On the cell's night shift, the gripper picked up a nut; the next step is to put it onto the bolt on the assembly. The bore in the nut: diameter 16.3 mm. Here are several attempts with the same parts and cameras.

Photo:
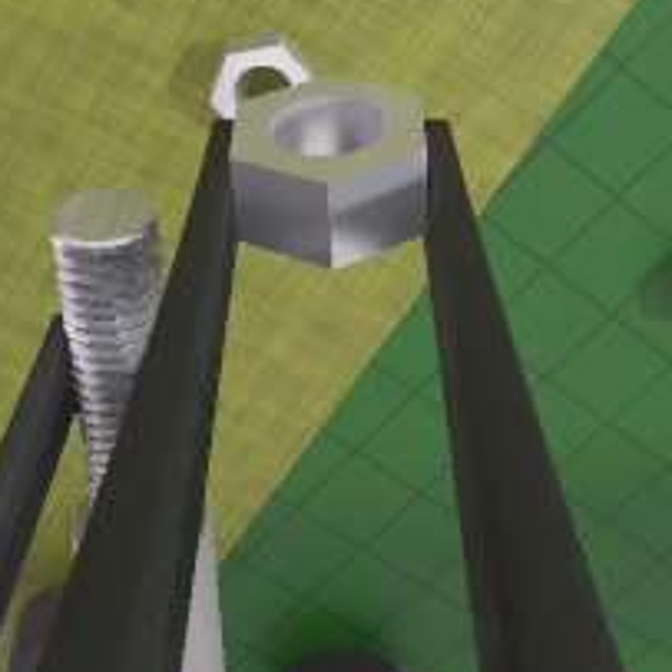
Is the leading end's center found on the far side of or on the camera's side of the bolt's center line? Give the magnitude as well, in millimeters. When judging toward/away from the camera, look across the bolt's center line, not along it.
camera's side, 4.7 mm
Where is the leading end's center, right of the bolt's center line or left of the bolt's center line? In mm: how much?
right, 32.3 mm

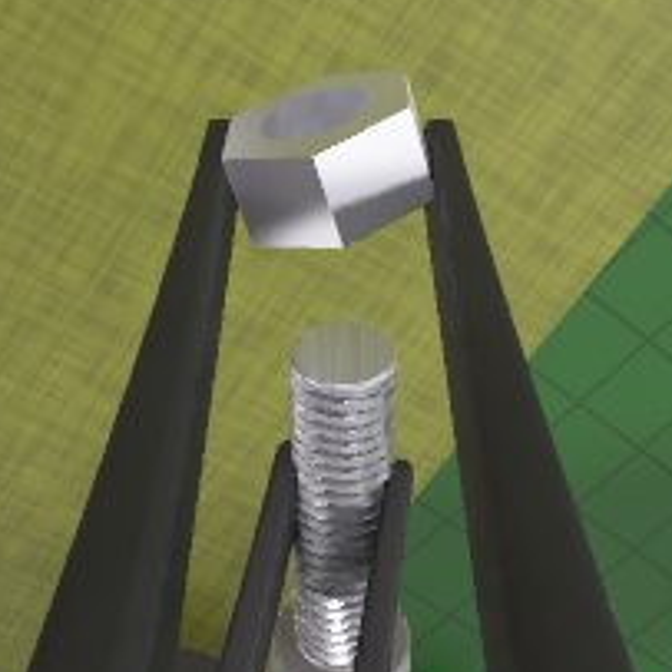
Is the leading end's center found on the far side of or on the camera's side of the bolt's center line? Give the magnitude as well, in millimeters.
far side, 6.3 mm
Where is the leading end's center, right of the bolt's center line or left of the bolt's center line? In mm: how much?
left, 0.1 mm

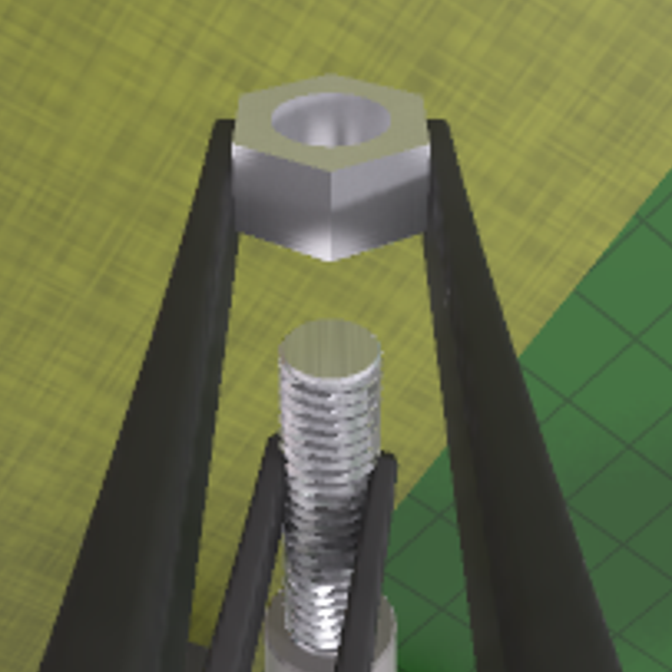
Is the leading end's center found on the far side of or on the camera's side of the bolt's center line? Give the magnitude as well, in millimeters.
0.0 mm
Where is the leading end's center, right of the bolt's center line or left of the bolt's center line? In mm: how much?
0.0 mm
